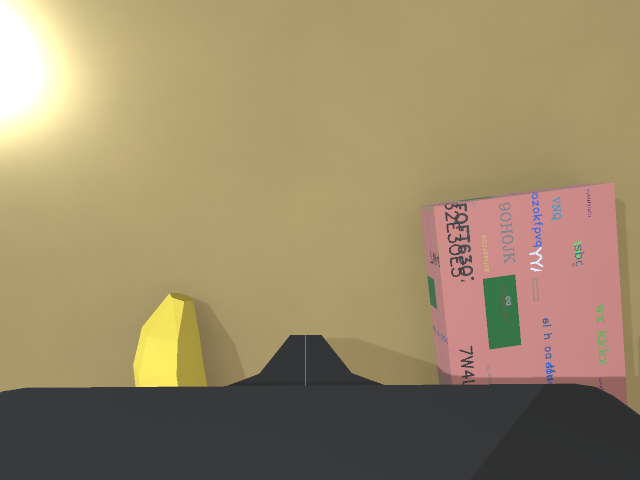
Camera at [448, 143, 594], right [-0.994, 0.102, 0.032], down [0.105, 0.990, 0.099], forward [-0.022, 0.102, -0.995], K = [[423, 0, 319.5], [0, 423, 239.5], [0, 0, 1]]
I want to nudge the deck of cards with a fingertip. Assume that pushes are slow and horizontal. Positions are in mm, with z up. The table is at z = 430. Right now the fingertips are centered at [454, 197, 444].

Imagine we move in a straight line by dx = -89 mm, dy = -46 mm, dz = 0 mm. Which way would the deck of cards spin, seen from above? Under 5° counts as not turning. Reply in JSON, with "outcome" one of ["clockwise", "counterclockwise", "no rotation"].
{"outcome": "clockwise"}
